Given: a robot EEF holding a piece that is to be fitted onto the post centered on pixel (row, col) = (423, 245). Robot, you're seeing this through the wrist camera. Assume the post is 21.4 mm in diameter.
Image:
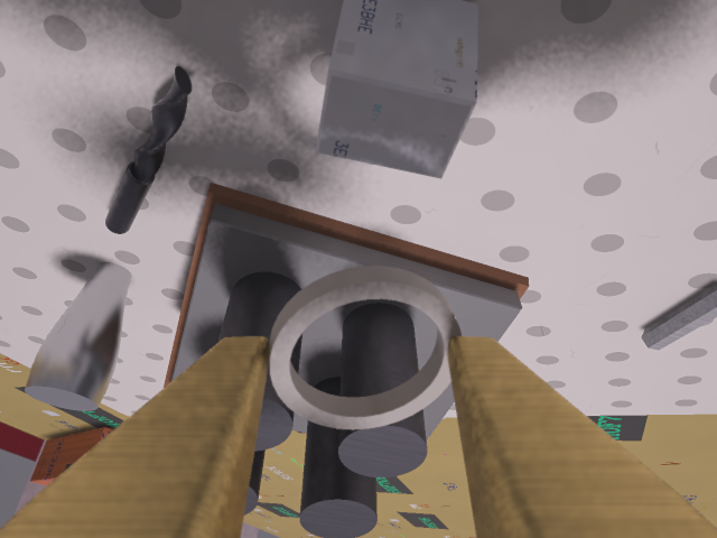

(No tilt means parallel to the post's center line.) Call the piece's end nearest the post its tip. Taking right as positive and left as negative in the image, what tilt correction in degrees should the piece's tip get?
8°
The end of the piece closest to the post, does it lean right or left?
It leans left.
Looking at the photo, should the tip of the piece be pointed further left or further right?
It should be pointed further right.
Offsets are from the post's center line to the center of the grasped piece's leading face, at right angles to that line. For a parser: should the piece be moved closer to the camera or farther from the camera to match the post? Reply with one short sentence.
It should be moved farther from the camera.
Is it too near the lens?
Yes
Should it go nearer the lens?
No
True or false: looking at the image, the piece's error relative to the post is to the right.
True
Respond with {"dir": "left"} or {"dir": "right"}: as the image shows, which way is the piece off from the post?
{"dir": "right"}
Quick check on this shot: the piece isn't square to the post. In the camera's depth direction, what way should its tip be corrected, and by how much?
Toward the camera, 6°
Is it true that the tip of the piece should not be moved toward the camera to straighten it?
No
